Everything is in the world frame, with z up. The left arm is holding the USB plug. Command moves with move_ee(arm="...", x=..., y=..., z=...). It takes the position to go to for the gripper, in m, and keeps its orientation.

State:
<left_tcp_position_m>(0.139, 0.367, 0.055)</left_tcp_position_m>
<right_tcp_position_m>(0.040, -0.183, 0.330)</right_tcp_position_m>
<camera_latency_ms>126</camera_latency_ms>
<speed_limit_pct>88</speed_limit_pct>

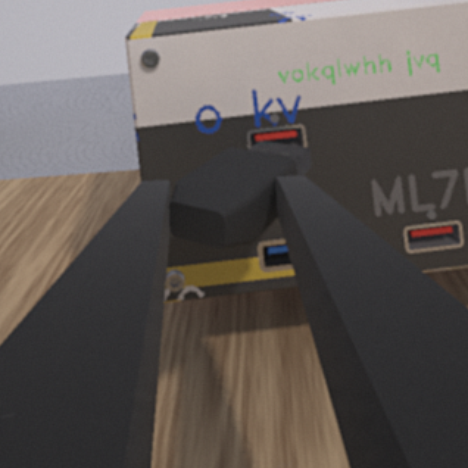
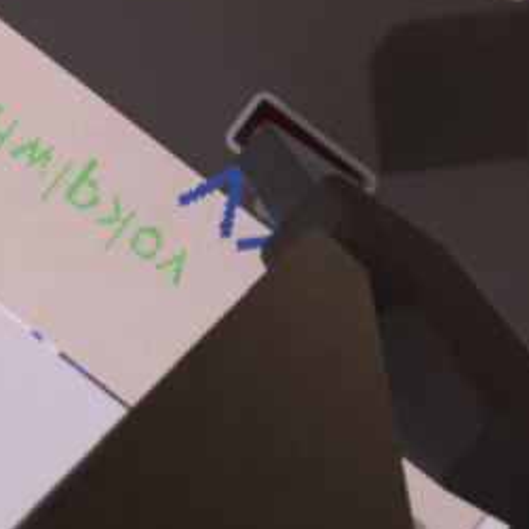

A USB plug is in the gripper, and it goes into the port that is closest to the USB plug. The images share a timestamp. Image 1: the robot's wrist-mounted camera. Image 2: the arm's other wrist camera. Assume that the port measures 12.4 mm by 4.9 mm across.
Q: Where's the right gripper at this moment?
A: (0.040, -0.183, 0.330)
